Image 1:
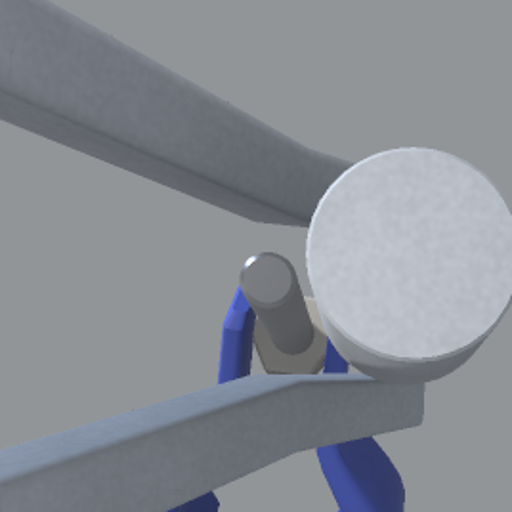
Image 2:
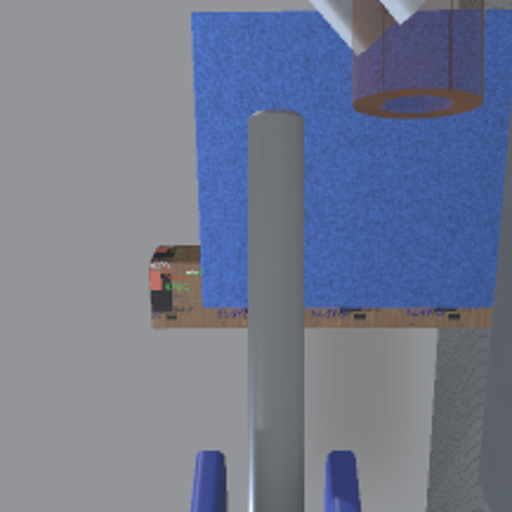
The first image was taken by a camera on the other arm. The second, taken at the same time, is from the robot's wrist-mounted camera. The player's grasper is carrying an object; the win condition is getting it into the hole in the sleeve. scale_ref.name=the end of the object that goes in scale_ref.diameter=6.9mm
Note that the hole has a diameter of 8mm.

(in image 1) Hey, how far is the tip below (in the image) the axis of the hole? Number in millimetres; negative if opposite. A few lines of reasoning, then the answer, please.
Tip at (267, 279), hole at (401, 321)
Gap along the axis ≈ 0.6 mm
Pushed straight in, it lands at (267, 278)
Its miss has a component of 41.2 px up in the image
Scale that way ≈ 8.23 px/mm
Offset = 41.2 / 8.23 = 5.0 mm
Answer: -5.0

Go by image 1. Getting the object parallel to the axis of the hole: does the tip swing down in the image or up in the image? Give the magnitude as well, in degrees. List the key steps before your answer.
Tip at (267, 279)
50 mm back along its center line: (291, 330)
If it were straight, that would be at (291, 325)
The difference has a component of 4.2 px down in the image
At about 6.31 px/mm, that's 4.2 / 6.31 = 0.7 mm
Its rear end leans asin(0.7 / 50) = 1° that way, so its tip points up in the image
Answer: down, 1°

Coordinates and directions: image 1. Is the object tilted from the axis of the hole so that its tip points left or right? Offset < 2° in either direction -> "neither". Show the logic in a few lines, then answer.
Tip at (267, 279)
50 mm back along its center line: (291, 330)
If it were straight, that would be at (291, 325)
The difference has a component of 0.7 px left
At about 6.4 px/mm, that's 0.7 / 6.4 = 0.1 mm
Its rear end leans asin(0.1 / 50) = 0° that way
Answer: neither
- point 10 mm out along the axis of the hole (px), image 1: (399, 330)
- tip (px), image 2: (276, 114)
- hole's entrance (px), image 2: (417, 104)
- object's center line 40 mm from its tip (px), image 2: (276, 442)
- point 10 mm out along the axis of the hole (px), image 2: (416, 189)
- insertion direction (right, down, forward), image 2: [0.00, -1.00, -0.04]
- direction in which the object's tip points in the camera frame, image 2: [0.00, -1.00, -0.02]
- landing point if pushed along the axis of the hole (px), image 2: (276, 109)

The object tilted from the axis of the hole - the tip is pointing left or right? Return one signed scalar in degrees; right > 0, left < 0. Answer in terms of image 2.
0

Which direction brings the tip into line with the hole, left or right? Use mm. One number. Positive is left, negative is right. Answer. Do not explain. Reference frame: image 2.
-16.9

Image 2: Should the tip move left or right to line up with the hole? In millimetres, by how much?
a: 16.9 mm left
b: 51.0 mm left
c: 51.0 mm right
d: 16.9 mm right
d
